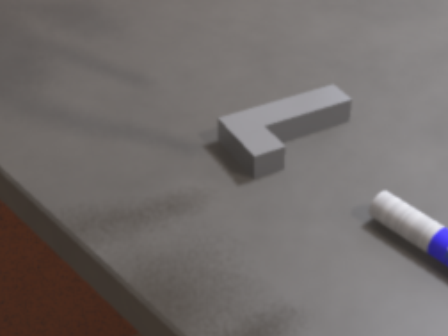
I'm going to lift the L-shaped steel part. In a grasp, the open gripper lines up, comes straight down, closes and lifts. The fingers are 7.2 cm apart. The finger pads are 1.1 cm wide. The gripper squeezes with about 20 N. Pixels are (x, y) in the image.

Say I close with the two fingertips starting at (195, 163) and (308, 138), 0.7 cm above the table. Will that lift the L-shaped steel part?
Yes
